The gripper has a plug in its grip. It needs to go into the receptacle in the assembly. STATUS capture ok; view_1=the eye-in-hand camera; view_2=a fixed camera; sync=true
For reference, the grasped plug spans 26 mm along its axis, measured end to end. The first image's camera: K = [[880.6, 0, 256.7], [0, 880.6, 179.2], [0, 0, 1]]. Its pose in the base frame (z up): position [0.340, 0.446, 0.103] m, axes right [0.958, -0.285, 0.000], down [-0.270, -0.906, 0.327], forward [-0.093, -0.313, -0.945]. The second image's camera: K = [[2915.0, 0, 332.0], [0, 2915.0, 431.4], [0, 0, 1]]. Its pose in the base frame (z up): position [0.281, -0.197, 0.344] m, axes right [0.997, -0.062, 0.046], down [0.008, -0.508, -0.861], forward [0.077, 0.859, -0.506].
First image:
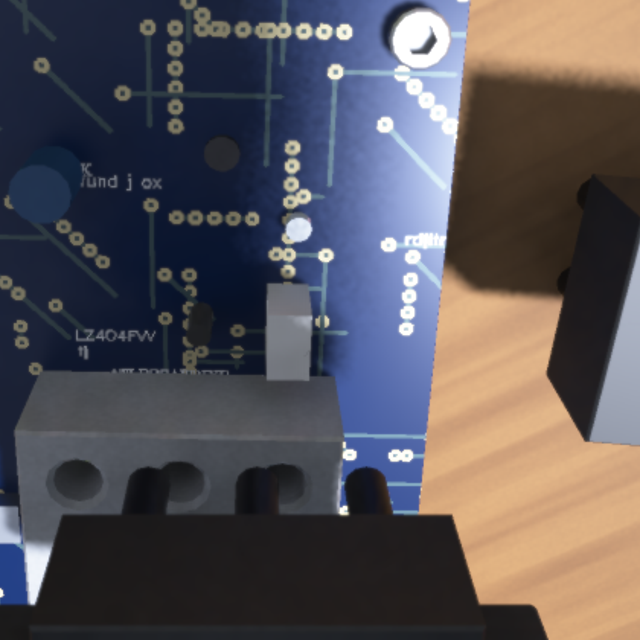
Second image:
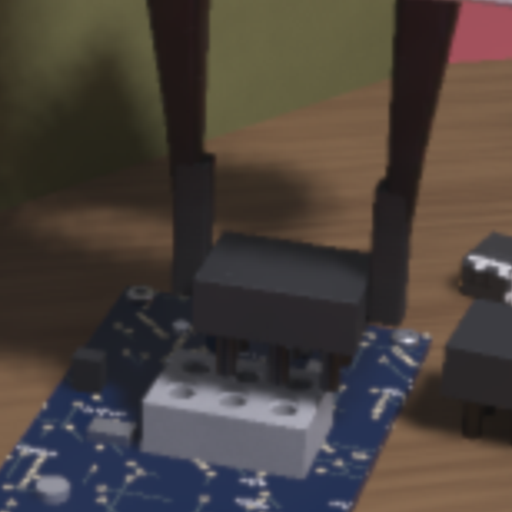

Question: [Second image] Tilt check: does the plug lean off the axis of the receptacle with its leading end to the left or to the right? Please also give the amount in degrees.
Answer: 0°
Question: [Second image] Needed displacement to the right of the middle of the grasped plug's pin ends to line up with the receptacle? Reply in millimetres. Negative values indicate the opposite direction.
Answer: -9.9
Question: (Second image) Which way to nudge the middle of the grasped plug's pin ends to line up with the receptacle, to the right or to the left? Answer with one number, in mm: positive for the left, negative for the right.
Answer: 9.9
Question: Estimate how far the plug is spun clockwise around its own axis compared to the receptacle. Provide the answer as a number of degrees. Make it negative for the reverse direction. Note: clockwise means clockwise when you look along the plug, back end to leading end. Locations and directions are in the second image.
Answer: -1
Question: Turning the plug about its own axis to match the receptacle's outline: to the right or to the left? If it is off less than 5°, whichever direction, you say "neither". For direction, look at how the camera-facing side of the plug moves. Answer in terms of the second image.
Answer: neither
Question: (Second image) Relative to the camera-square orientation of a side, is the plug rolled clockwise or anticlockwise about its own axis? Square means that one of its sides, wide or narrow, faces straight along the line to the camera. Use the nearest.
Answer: clockwise
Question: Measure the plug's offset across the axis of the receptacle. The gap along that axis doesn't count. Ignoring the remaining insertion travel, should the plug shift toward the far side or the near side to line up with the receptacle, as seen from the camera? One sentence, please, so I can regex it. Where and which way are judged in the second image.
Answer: It should shift toward the near side.
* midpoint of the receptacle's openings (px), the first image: [179, 528]
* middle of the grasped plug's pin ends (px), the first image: [257, 528]
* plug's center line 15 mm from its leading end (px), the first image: [257, 637]
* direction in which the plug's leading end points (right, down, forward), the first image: [0.00, -0.33, 0.95]
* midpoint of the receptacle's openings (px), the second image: [239, 387]
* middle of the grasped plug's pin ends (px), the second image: [284, 367]
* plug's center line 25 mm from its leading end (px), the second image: [288, 269]
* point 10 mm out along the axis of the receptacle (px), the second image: [241, 348]
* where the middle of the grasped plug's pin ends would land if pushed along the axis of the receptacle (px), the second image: [283, 385]
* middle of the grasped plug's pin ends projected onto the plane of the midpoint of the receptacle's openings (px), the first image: [257, 501]
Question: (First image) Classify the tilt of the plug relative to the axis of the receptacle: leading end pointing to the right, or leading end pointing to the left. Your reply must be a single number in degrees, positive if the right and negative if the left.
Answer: 0
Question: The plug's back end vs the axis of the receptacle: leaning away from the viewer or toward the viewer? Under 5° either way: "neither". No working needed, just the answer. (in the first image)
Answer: neither
